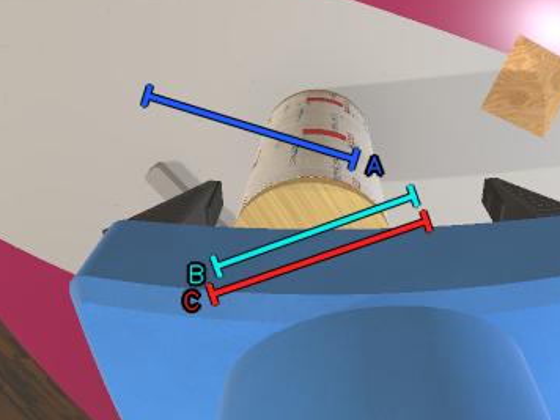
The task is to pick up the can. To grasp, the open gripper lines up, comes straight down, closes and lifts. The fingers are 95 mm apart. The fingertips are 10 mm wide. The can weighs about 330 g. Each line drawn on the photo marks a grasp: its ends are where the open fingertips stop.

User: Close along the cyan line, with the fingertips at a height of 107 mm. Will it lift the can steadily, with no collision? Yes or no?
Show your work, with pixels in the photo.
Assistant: Open fingertips: (216, 266) and (413, 195)
Way in: clear.
The fingers overlap it by 15 mm from their tips.
Width at the pads: 65 mm
Once gripped, the pads press on it head-on.
Weight: about 330 g
Center of mass: (314, 184), 1 mm horizontally from the middle of where it's gripped
The pads can hold that.
Answer: Yes
